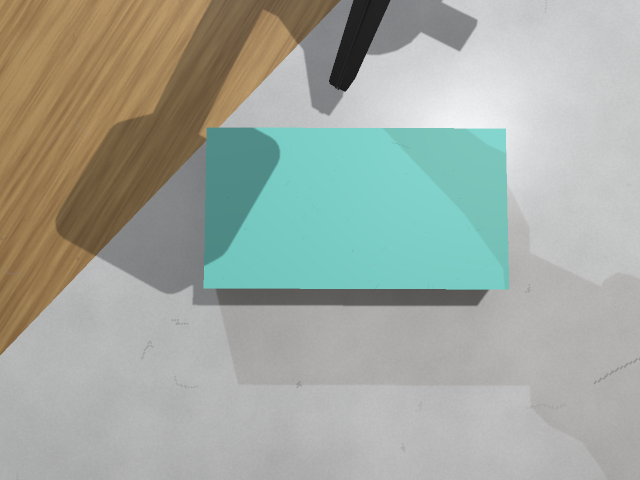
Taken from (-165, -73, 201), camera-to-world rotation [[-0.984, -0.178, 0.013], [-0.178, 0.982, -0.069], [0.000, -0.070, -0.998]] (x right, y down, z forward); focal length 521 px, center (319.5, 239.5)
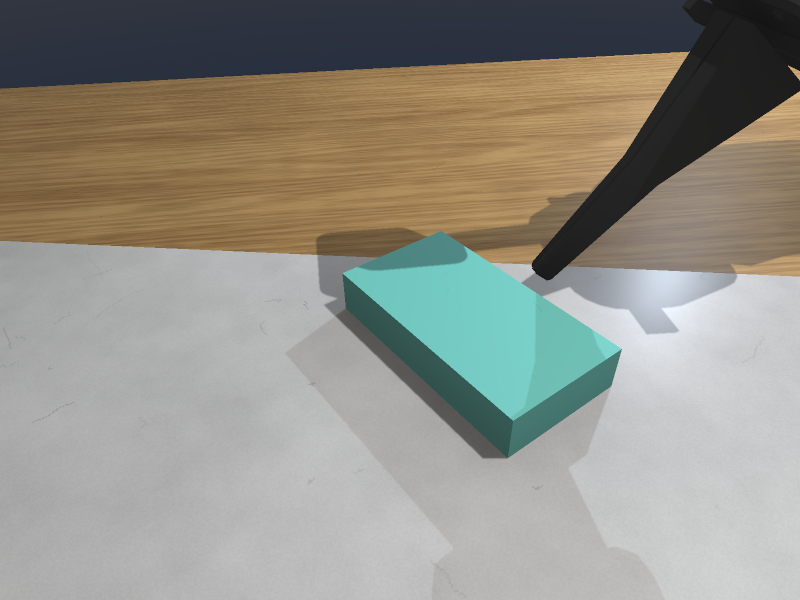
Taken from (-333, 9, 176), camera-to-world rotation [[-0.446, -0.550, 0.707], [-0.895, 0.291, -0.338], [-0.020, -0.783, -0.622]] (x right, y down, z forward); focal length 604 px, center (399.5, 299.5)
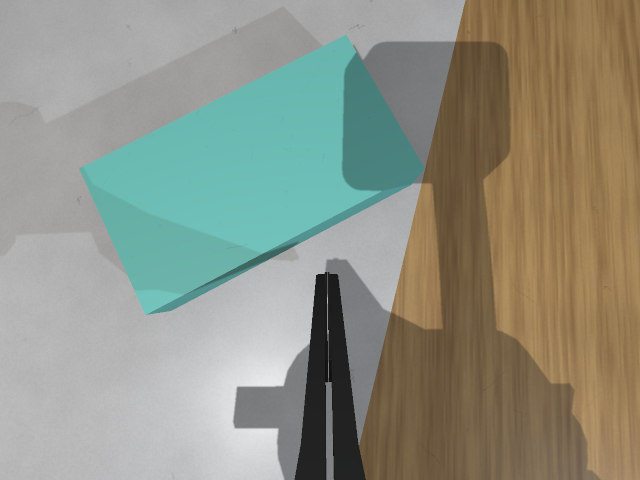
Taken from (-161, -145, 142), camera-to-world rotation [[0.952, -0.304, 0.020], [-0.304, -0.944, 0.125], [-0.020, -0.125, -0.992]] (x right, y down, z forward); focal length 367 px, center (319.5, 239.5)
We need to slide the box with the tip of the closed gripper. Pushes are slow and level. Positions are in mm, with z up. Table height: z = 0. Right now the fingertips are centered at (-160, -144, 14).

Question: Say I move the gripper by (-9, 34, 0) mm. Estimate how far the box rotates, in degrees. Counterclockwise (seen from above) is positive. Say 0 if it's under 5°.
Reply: 0

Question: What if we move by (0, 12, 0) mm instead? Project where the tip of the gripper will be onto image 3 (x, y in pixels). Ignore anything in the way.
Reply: (316, 248)

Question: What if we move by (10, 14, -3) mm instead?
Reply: (342, 236)

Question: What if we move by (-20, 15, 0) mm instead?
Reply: (260, 257)
